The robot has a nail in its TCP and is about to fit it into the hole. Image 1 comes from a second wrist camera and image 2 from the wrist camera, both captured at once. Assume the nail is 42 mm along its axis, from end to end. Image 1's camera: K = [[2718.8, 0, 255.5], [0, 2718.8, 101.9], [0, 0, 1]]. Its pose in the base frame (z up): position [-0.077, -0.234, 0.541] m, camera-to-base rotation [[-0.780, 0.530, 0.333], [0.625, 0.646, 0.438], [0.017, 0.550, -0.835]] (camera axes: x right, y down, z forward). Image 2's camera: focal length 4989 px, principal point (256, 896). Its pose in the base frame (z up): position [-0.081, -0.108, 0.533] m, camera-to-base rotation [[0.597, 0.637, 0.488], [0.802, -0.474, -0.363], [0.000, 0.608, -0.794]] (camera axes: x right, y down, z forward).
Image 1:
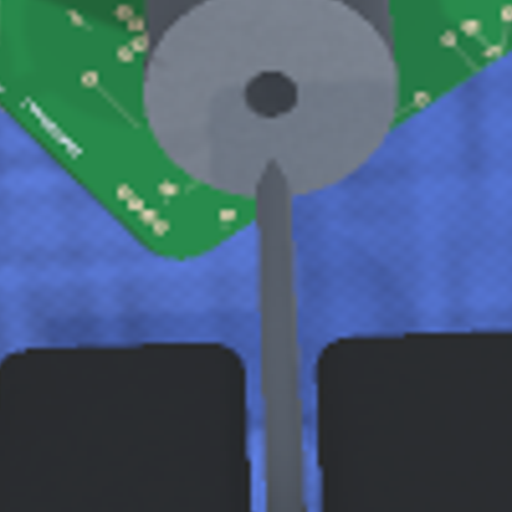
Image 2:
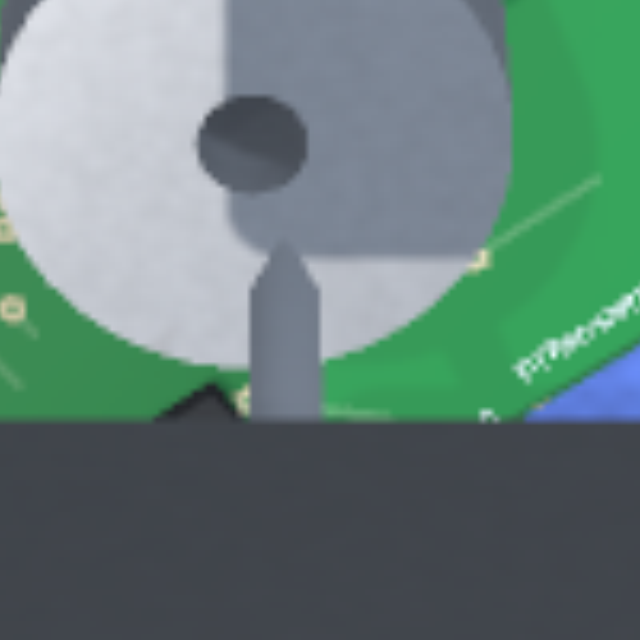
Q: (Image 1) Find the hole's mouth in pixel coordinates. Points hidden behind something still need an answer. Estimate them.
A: (270, 94)

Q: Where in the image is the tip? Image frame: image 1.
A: (272, 159)

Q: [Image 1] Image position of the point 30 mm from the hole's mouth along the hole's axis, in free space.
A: (282, 381)

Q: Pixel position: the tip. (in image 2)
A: (284, 243)

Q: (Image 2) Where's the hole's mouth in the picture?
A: (252, 144)

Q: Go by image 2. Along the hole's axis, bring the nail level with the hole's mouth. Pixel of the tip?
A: (283, 147)

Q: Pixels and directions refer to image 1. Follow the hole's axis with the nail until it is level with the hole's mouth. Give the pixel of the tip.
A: (270, 107)

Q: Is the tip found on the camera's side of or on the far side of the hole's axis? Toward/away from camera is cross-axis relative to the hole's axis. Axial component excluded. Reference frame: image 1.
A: far side

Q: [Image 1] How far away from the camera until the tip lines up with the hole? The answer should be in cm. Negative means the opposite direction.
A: -0.10

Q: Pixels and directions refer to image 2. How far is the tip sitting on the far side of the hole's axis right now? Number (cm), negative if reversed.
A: 0.01
